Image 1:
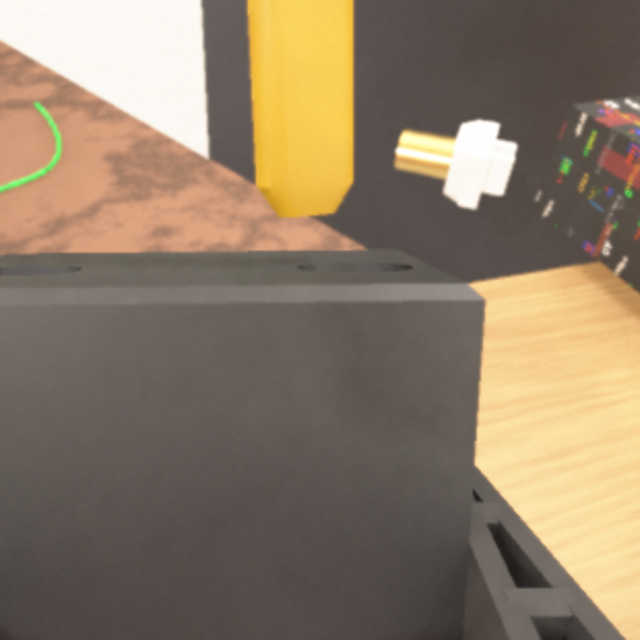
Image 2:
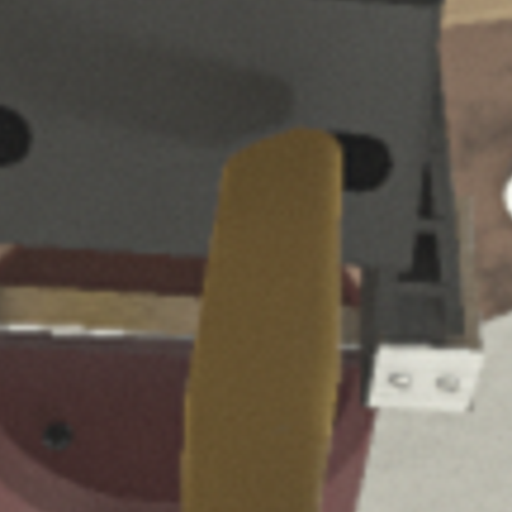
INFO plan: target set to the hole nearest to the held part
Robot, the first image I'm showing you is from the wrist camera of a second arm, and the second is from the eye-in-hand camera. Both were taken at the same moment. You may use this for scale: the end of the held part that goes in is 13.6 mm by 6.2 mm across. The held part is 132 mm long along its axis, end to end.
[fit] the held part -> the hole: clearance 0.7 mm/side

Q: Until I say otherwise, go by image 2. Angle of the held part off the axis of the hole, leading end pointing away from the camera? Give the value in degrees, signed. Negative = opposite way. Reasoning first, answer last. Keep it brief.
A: Leading end at x=283, y=148
50 mm back along its center line: x=259, y=421
If it were straight, that would be at x=283, y=384
The difference has a component of 36.9 px further from the camera
At about 10.25 px/mm, that's 36.9 / 10.25 = 3.6 mm
Its tail end leans asin(3.6 / 50) = 4° that way, so its leading end points nearer to the camera
=> -4
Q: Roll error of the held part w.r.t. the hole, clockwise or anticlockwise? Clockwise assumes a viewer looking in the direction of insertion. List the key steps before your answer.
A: Across its leading end, its midline runs from x=250, y=159 to x=316, y=137
Matched to the hole, that would run from x=247, y=145 to x=318, y=151
So it's rolled about 25° anticlockwise
=> anticlockwise
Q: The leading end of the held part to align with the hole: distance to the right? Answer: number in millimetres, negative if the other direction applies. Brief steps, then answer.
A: Leading end at x=283, y=148, hole at x=330, y=161
Gap along the axis ≈ 6.6 mm
Pushed straight in, it lands at x=283, y=126
Its miss has a component of 45.8 px to the left
Scale that way ≈ 8.39 px/mm
Offset = 45.8 / 8.39 = 5.5 mm
=> 5.5
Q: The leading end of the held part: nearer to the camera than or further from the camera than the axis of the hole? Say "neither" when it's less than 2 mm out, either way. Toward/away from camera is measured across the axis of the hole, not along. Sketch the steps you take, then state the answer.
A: Image 2: leading end at x=283, y=148, hole at x=330, y=161
Image 1: leading end at x=306, y=214, hole at x=354, y=267
Let g be the gap along the axis, d the offset away from image 2's camera, and s the offset to the right in image 2
s ≈ -5.5 mm
In image 2 it looks -1.8 mm out along the axis: 0.39 g + 0.92 d + 0.04 s = -1.8
In image 1 it looks 6.9 mm out along the axis: 0.99 g - 0.13 d + 0.04 s = 6.9
Solving: g = 6.6 mm, d = -4.5 mm
=> nearer
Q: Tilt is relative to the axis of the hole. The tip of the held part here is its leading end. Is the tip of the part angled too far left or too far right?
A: Too far right
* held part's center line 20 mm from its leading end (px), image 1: x=302, y=50
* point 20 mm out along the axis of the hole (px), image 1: x=358, y=103
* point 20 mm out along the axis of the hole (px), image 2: x=336, y=234
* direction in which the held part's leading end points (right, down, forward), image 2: [-0.05, -0.56, 0.83]
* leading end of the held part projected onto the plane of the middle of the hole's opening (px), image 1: x=306, y=263
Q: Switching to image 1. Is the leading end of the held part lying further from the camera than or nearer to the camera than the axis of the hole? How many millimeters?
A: further, 3.2 mm
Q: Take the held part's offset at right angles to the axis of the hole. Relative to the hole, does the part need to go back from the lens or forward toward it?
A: Forward toward the lens, 3.2 mm.
